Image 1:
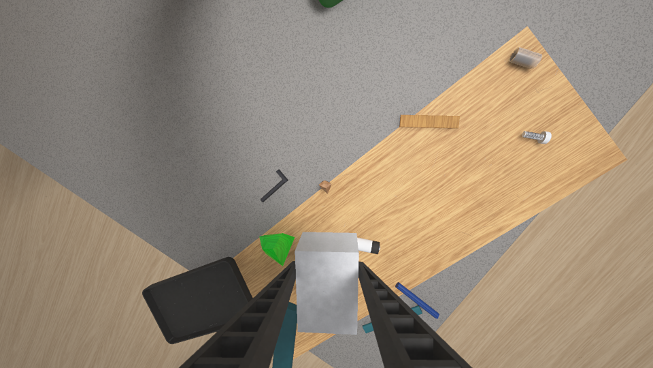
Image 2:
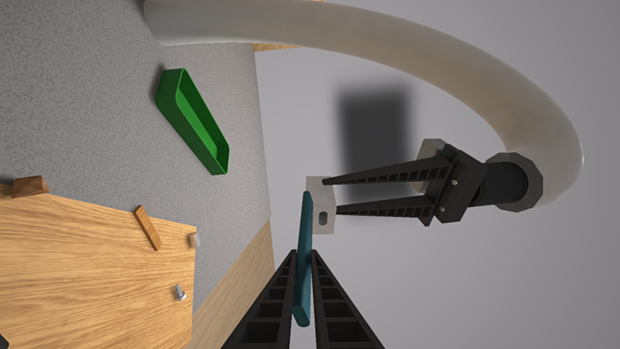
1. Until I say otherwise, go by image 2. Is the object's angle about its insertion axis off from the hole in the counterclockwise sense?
Yes.

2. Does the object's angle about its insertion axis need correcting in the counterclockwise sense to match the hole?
No.

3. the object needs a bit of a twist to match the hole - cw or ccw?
cw

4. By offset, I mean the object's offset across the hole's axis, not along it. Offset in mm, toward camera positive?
23 mm

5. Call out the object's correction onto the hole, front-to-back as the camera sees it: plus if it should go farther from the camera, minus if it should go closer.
+23 mm

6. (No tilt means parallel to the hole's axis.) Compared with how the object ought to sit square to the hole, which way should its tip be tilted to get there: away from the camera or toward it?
Toward it

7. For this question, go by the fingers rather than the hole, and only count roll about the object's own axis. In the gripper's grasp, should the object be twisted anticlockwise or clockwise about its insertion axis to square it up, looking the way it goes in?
Clockwise

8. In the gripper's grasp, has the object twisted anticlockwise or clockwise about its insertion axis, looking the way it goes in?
Anticlockwise

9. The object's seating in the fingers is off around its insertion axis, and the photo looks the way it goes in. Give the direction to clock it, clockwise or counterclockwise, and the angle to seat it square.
clockwise, 17°

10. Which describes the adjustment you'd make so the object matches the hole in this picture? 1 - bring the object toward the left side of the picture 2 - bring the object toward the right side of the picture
2

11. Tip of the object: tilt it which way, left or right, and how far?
2° to the left

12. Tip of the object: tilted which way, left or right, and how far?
2° to the right
